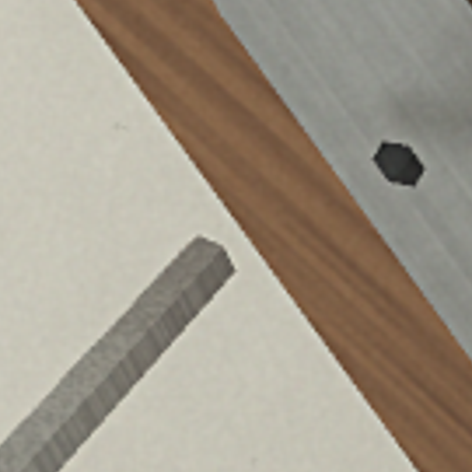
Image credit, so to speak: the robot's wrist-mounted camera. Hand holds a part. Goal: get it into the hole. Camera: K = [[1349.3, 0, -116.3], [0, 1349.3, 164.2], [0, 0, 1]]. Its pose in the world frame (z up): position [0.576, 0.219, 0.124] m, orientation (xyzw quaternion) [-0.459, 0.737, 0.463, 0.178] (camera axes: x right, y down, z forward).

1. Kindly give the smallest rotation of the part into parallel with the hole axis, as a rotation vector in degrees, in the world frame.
[-1, 2, 0]
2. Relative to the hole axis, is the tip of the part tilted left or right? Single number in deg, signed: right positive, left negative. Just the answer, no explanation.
-3
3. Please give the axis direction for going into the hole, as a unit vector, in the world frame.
[0.00, 0.00, -1.00]
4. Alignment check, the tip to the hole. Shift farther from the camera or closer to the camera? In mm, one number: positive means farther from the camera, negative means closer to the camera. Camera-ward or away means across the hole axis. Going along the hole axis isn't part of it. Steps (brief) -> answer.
Tip at (211, 256), hole at (398, 164)
Gap along the axis ≈ 26.5 mm
Pushed straight in, it lands at (350, 121)
Its miss has a component of 0.3 px closer to the camera
Scale that way ≈ 6.9 px/mm
Offset = 0.3 / 6.9 = 0.0 mm
So: 0.0
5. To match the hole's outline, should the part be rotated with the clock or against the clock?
against
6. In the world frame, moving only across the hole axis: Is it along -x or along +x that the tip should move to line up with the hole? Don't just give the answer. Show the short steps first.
Move right ≈ 6.7 mm, along [-0.89, -0.45, 0.00]
Move farther from the camera ≈ 0.0 mm, along [-0.45, 0.89, 0.00]
x: 6.7 × -0.89 + 0.0 × -0.45 = -6.0 mm
So: -x
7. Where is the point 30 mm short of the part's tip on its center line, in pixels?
(27, 459)
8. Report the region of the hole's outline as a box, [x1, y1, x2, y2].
[373, 141, 424, 186]
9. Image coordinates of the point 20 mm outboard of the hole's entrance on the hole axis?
(299, 268)
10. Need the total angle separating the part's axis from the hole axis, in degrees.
3°
